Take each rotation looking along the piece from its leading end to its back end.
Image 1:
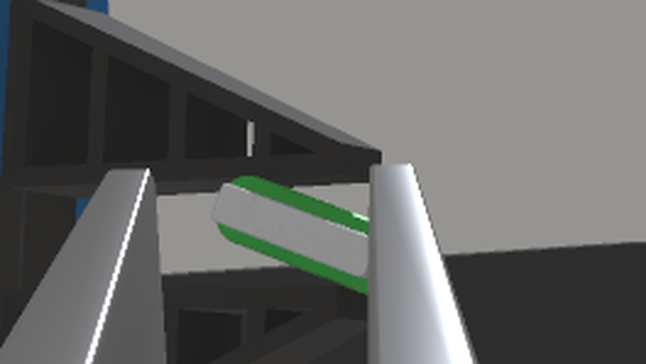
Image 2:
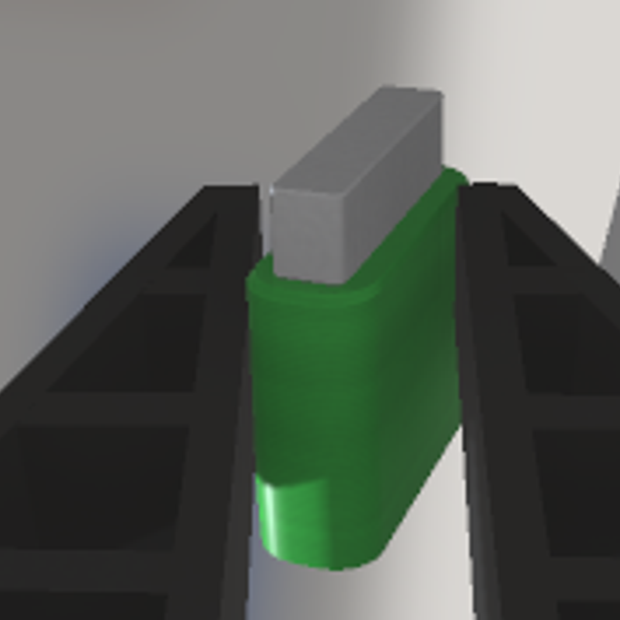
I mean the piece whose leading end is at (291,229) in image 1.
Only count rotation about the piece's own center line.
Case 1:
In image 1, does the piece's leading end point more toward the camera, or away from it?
Toward

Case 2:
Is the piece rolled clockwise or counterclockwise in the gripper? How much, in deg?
Clockwise, 20°
